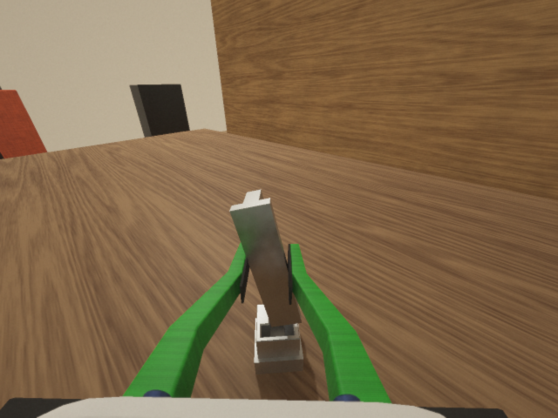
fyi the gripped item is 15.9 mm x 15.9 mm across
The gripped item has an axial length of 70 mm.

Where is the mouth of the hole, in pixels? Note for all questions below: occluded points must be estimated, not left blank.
(276, 320)
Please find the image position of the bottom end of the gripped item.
(286, 311)
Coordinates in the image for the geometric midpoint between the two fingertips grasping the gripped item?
(269, 251)
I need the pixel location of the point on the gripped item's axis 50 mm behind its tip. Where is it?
(263, 237)
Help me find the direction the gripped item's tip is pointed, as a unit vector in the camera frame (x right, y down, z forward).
[0.22, 0.87, 0.45]
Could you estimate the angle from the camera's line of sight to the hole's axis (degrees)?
36 degrees
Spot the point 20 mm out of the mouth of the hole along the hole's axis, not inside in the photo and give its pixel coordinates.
(276, 296)
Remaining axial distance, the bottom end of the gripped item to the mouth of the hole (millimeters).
9.9 mm
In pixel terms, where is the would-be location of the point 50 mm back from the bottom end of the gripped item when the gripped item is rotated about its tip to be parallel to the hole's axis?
(285, 236)
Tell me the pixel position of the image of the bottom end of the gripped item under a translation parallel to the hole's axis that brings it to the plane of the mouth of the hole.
(286, 323)
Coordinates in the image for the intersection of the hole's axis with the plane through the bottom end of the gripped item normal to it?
(276, 308)
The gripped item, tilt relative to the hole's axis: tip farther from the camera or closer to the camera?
Closer
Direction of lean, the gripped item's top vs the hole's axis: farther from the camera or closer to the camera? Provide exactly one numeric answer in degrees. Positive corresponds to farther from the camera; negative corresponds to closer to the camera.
2
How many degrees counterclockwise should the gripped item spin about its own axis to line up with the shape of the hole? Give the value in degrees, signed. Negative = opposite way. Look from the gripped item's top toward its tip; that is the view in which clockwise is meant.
4
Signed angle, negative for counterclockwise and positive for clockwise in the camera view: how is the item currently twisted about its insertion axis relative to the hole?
4°
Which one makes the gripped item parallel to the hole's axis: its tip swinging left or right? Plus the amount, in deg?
Left, 11 degrees
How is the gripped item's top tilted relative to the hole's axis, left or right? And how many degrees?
Left, 11 degrees
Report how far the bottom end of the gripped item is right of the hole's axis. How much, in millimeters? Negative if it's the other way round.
5.3
